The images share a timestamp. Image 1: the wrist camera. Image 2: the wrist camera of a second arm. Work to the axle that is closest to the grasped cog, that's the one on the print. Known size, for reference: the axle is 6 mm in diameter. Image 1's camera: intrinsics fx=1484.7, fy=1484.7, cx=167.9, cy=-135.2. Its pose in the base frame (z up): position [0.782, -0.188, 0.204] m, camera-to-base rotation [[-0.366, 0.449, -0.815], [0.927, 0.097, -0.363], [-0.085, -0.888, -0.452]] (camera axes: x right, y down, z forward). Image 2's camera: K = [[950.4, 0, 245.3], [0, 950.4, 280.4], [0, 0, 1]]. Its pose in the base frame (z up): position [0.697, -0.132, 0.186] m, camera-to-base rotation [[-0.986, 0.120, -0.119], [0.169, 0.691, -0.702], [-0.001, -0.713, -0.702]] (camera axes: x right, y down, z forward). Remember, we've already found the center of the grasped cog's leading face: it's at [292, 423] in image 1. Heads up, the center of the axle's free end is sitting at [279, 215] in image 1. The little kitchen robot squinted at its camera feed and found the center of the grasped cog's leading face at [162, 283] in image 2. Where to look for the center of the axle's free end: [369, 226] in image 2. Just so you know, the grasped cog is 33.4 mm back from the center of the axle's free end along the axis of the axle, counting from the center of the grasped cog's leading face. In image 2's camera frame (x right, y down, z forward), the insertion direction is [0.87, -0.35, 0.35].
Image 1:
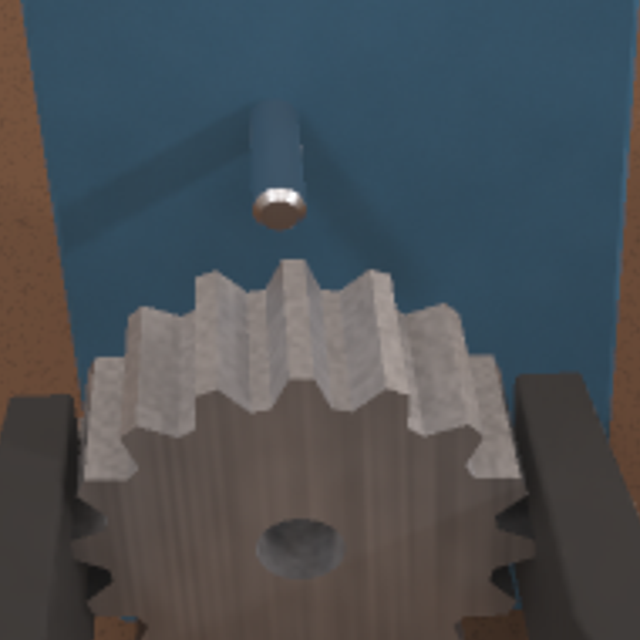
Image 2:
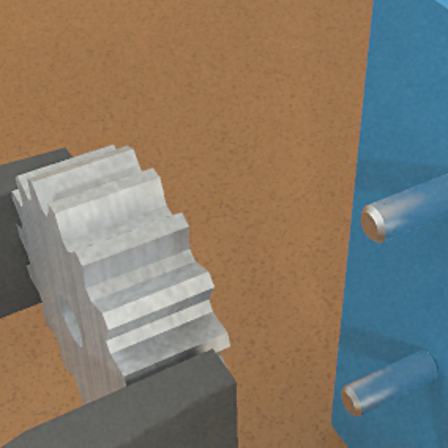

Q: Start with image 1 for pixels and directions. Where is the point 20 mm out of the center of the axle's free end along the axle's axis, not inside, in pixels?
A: [288, 350]

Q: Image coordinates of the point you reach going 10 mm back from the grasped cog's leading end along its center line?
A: [298, 518]

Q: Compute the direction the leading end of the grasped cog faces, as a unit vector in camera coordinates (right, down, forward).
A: [0.02, -0.46, 0.89]

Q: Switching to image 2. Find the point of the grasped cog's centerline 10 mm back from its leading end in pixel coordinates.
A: [92, 311]

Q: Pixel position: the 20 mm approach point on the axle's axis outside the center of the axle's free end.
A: [251, 273]

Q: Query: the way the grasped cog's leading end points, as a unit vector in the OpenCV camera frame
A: [0.87, -0.35, 0.35]

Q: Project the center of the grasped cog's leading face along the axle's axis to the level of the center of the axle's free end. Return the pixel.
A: [371, 202]

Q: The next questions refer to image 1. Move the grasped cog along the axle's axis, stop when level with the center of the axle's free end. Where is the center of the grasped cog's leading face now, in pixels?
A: [277, 182]

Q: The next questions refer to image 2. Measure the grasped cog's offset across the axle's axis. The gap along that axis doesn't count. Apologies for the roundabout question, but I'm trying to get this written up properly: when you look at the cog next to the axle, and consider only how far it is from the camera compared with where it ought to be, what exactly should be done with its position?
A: Move it farther from the camera

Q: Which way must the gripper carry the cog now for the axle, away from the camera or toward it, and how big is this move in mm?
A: Away from the camera, 3.4 mm.

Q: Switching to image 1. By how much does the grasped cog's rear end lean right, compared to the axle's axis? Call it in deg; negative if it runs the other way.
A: 0
